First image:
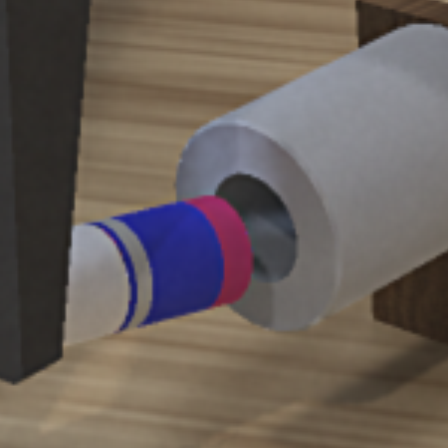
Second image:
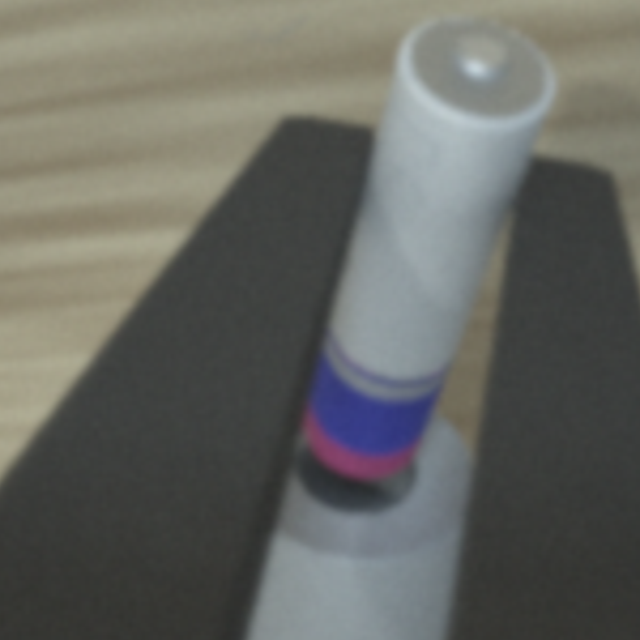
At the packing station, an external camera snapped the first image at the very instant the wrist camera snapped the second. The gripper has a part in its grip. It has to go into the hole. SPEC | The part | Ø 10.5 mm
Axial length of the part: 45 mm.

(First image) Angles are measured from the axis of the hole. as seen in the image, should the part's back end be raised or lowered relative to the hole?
it should be lowered.
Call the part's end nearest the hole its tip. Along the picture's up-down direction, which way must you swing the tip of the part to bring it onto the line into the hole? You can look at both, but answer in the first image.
Upward
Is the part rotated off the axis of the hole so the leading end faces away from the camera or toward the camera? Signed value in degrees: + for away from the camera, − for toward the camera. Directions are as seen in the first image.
-1
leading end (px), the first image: x=220, y=249
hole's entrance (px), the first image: x=254, y=228
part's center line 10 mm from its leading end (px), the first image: x=138, y=268
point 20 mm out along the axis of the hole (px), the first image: x=110, y=304
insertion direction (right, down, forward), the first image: [0.65, -0.45, 0.62]
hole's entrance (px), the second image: x=356, y=467
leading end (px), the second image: x=362, y=429
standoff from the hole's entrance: 4.9 mm
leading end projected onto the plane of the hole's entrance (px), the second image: x=358, y=465
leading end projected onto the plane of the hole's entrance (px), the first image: x=253, y=231
